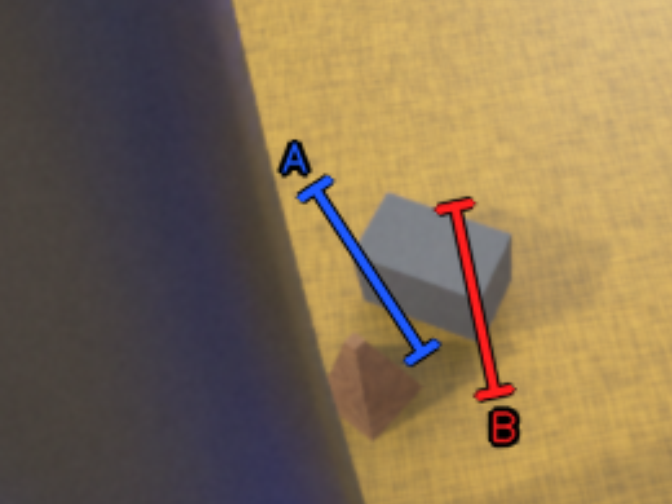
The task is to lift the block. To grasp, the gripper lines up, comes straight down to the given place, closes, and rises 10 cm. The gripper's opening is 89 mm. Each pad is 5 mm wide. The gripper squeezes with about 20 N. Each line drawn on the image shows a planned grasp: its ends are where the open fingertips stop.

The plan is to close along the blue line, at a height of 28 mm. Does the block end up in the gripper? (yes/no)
no
